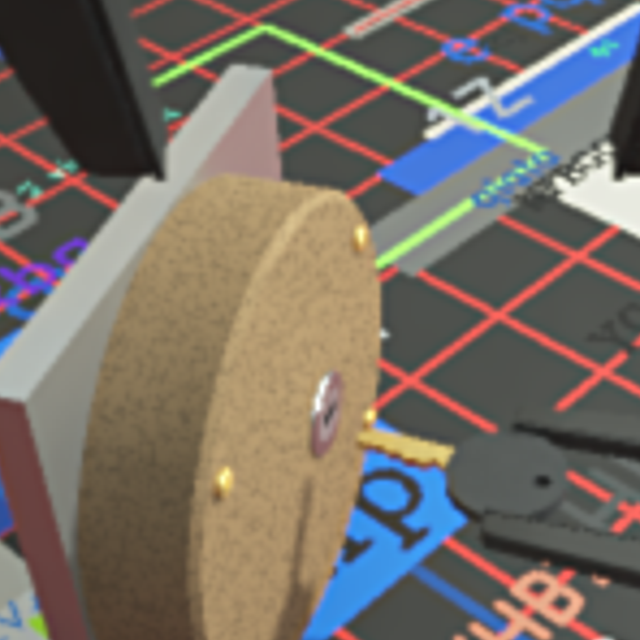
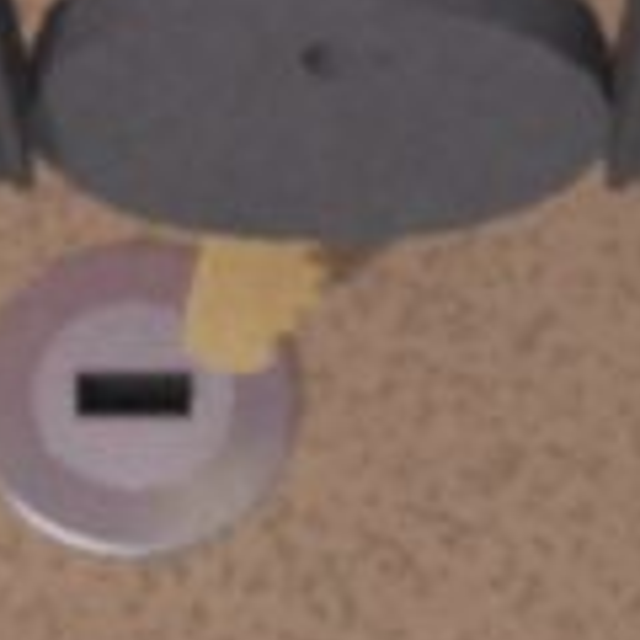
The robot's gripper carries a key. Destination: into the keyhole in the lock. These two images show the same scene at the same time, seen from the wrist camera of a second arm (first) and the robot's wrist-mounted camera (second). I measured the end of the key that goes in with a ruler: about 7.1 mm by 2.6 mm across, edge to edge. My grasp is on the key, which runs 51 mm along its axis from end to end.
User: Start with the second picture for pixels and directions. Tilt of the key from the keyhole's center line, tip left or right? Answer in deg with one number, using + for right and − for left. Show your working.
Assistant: Tip at (237, 352)
30 mm back along its center line: (301, 158)
If it were straight, that would be at (243, 140)
The difference has a component of 57.7 px right
At about 19.71 px/mm, that's 57.7 / 19.71 = 2.9 mm
Its back end leans asin(2.9 / 30) = 6° that way, so its tip points left
Final answer: -6
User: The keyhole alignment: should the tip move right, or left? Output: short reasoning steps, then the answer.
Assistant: Tip at (237, 352), keyhole at (134, 394)
Gap along the axis ≈ 9.6 mm
Pushed straight in, it lands at (236, 404)
Its miss has a component of 102.1 px right
Scale that way ≈ 15.28 px/mm
Offset = 102.1 / 15.28 = 6.7 mm
Final answer: Left
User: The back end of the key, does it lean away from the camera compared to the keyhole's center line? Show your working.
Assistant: Tip at (237, 352)
30 mm back along its center line: (301, 158)
If it were straight, that would be at (243, 140)
The difference has a component of 17.3 px toward the camera
At about 18.1 px/mm, that's 17.3 / 18.1 = 1.0 mm
Its back end leans asin(1.0 / 30) = 2° that way, so its tip points away from the camera
Final answer: No
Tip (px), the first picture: (358, 439)
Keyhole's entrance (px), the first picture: (329, 414)
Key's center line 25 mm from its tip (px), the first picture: (457, 465)
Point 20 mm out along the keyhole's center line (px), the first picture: (408, 430)
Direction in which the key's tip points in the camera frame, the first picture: [-0.92, -0.23, 0.33]
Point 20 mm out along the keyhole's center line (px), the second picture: (123, 277)
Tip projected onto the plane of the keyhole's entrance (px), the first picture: (319, 431)
